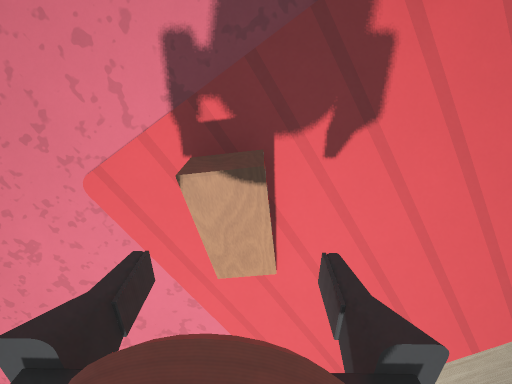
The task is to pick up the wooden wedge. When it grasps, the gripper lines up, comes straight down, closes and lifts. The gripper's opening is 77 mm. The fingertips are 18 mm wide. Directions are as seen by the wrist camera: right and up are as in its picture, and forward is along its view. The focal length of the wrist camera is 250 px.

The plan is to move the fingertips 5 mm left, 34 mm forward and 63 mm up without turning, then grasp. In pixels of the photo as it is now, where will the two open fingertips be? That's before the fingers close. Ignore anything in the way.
(168, 142) and (297, 143)

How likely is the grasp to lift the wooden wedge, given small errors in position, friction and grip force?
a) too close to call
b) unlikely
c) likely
a

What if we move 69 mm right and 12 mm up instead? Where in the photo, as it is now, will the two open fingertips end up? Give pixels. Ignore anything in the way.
(302, 238) and (470, 240)

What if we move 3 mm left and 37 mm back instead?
(96, 298) and (340, 302)

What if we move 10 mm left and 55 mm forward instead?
(171, 242) and (284, 243)

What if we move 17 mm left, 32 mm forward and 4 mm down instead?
(147, 255) and (277, 257)

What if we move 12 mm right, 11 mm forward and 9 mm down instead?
(186, 276) and (338, 278)

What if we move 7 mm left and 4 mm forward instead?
(140, 263) and (301, 265)

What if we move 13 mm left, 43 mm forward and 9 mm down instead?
(160, 260) and (281, 261)

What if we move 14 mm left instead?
(123, 265) and (290, 267)
